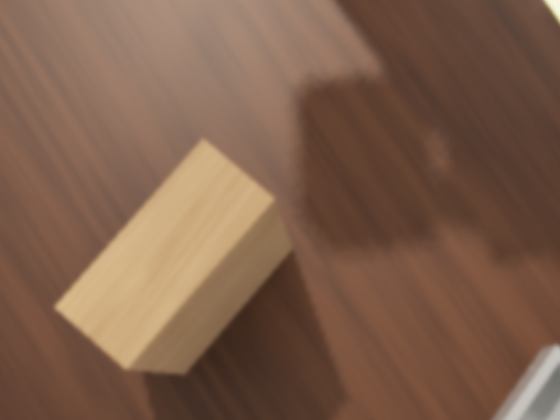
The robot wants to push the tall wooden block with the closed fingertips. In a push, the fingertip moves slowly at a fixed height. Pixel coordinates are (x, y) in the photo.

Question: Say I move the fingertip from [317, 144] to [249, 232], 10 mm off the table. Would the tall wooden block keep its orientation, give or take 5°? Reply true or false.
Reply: true
